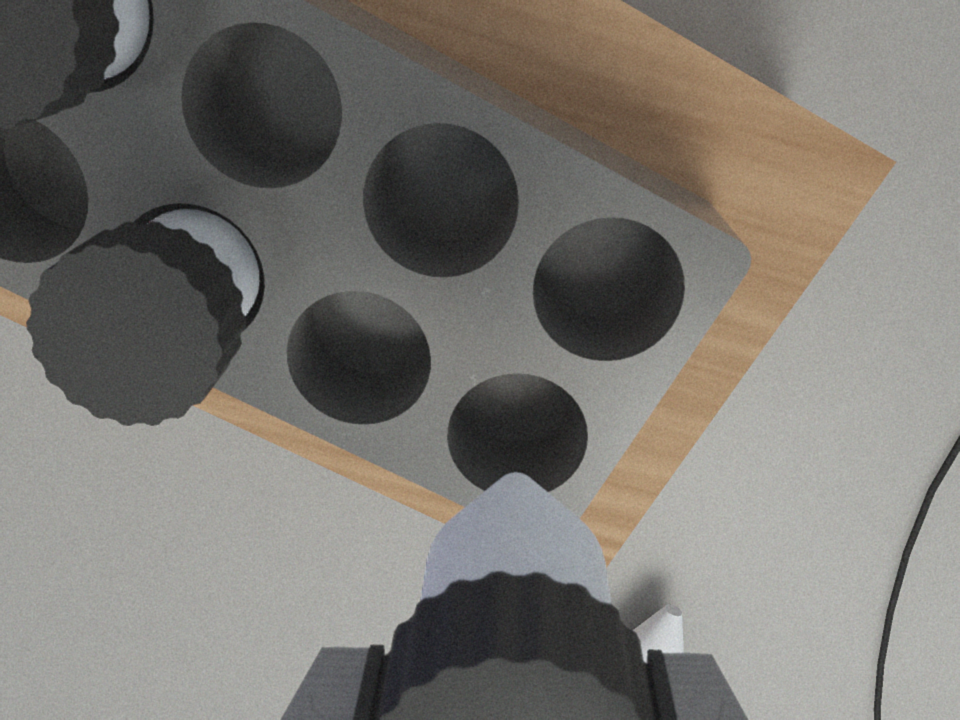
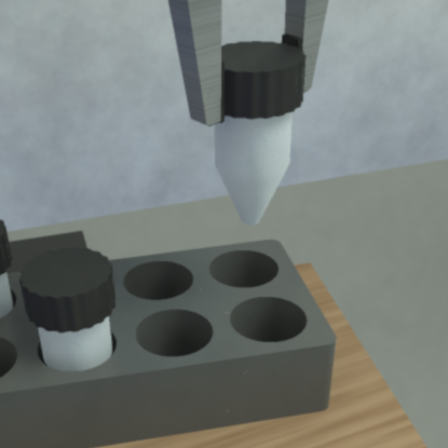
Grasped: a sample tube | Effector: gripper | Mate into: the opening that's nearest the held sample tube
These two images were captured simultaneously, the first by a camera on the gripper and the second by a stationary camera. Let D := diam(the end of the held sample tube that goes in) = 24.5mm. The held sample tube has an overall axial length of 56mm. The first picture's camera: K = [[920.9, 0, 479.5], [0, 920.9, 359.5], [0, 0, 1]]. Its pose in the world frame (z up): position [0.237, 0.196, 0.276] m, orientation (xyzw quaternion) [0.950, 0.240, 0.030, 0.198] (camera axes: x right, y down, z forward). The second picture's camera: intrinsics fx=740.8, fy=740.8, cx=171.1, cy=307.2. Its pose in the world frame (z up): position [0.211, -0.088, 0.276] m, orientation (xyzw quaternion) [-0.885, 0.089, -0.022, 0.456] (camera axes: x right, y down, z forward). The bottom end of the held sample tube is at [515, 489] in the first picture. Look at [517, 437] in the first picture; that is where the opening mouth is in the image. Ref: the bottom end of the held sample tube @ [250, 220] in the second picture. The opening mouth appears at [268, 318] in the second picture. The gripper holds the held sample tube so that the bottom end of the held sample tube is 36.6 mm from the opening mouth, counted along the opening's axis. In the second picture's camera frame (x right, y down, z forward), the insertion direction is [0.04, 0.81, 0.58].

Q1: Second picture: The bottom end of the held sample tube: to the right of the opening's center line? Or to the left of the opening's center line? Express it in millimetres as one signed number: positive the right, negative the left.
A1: -7.4
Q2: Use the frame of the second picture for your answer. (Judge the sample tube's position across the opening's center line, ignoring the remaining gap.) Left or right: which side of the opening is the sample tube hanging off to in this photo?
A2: left
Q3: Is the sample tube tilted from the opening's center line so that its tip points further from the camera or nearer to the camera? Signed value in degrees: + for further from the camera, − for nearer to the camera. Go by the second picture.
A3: 0
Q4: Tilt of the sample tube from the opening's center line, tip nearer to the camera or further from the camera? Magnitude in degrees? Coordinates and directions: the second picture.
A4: 0 degrees
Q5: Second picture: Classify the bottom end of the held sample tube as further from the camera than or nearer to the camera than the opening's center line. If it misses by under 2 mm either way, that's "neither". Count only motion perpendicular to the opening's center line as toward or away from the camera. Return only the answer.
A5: Further
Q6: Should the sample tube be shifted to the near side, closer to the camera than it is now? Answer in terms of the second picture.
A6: Yes
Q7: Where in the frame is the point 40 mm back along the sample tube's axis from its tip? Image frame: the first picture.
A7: [515, 665]
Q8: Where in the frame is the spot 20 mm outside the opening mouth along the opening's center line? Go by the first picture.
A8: [517, 490]
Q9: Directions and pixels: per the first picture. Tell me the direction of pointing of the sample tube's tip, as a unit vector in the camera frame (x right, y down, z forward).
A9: [0.04, -0.39, 0.92]
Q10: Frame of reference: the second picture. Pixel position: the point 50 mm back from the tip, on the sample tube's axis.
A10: [253, 76]
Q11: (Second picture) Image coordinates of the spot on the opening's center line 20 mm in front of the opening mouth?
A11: [270, 272]
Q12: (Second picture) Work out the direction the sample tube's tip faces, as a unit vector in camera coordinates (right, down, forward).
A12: [0.04, 0.81, 0.58]
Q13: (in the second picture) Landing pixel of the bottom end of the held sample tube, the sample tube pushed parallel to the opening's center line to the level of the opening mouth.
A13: [248, 306]
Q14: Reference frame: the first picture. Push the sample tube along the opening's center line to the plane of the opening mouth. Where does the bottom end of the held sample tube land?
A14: [516, 391]
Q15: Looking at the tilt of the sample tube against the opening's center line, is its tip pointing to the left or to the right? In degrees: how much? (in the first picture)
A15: 0 degrees
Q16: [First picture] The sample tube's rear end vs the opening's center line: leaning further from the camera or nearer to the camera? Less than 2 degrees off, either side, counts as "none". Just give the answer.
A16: none
